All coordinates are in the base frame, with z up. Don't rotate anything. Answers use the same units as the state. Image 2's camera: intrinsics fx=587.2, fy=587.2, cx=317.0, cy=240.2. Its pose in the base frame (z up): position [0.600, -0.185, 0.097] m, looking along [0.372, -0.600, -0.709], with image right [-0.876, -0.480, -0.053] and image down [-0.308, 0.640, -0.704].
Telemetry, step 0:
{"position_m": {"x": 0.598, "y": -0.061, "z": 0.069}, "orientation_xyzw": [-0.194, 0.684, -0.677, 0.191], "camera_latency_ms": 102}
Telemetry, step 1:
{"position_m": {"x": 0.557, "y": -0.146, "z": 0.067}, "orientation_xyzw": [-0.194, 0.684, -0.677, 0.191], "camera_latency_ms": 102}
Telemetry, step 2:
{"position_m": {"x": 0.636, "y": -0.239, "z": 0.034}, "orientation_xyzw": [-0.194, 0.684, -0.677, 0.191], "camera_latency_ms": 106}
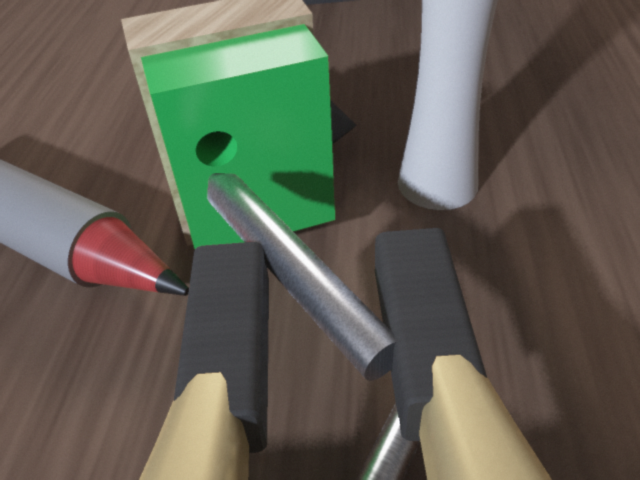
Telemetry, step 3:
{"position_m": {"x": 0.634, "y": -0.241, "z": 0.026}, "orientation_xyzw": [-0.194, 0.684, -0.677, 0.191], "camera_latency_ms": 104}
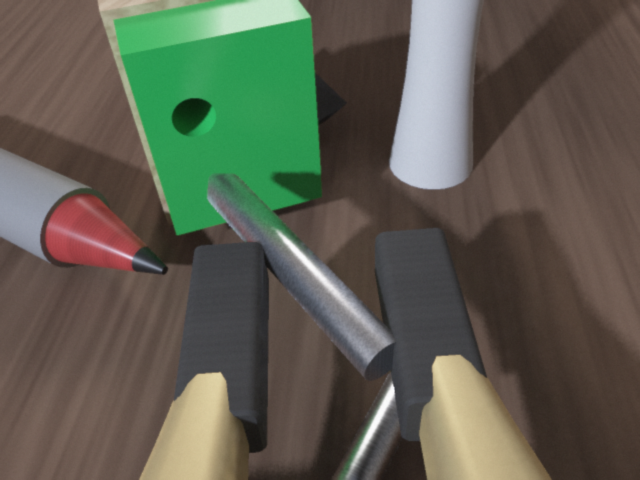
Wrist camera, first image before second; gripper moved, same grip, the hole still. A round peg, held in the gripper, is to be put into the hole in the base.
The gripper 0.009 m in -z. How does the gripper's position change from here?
{"x": 0.000, "y": 0.000, "z": -0.009}
